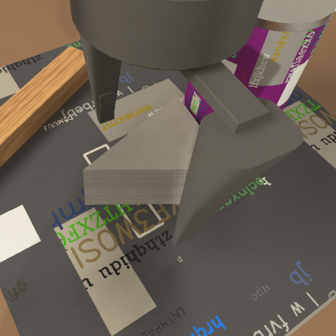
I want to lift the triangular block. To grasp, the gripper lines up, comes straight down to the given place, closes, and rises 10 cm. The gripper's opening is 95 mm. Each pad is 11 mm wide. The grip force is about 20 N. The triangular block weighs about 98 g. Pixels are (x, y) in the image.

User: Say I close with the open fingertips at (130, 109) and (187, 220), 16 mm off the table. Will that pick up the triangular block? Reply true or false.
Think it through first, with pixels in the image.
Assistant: Way in: clear.
The fingers overlap it by 25 mm from their tips.
Width at the pads: 46 mm
Once gripped, the pads press on it about 20° from head-on.
Weight: about 98 g
Center of mass: (161, 161), 1 mm horizontally from the middle of where it's gripped
The pads can hold that.
Answer: true
